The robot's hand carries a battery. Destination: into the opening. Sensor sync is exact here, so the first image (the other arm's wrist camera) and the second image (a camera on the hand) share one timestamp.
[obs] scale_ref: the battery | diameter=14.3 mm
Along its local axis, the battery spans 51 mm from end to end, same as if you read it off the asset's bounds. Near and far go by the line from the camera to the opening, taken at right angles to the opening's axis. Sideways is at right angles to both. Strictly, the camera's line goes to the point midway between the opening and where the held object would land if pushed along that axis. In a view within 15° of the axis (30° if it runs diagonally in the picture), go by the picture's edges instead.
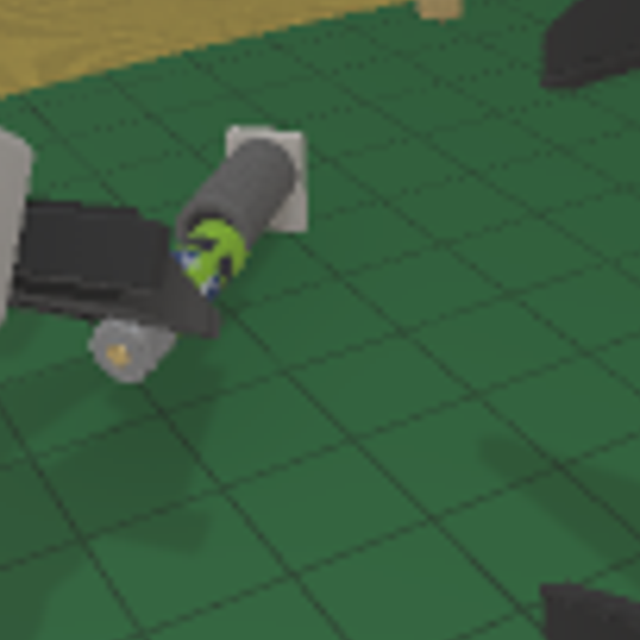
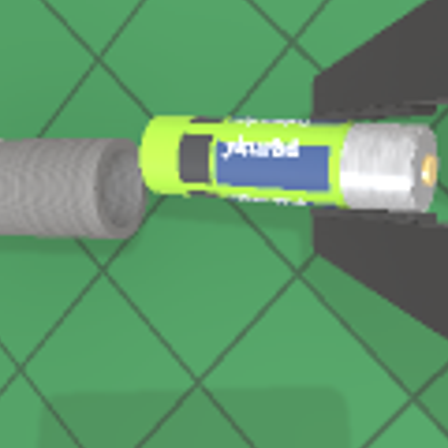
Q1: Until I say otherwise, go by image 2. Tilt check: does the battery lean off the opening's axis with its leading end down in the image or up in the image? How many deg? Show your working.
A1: Leading end at (159, 153)
50 mm back along its center line: (425, 169)
If it were straight, that would be at (428, 151)
The difference has a component of 18.3 px down in the image
At about 6.23 px/mm, that's 18.3 / 6.23 = 2.9 mm
Its back end leans asin(2.9 / 50) = 3° that way, so its leading end points up in the image
Final answer: Up, 3°

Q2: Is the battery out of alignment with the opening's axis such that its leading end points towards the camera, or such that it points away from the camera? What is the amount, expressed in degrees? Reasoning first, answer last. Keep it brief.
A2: Leading end at (159, 153)
50 mm back along its center line: (425, 169)
If it were straight, that would be at (428, 151)
The difference has a component of 2.0 px towards the camera
At about 1.81 px/mm, that's 2.0 / 1.81 = 1.1 mm
Its back end leans asin(1.1 / 50) = 1° that way, so its leading end points away from the camera
Final answer: Away, 1°

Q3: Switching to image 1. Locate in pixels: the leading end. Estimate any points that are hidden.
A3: (219, 247)

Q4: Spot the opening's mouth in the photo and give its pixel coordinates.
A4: (211, 235)

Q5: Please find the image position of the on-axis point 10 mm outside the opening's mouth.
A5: (195, 255)

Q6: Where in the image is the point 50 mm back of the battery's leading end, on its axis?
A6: (120, 354)

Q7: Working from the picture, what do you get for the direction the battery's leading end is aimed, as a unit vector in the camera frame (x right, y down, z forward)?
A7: [0.33, -0.50, 0.80]

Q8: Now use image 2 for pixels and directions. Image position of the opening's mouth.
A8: (122, 188)

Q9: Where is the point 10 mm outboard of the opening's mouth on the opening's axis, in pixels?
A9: (168, 188)

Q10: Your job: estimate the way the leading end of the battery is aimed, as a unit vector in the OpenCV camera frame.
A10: [-0.86, -0.06, 0.50]

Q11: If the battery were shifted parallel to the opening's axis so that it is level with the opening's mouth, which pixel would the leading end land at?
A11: (114, 154)

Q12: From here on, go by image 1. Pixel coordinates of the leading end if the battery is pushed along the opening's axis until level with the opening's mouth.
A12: (234, 228)
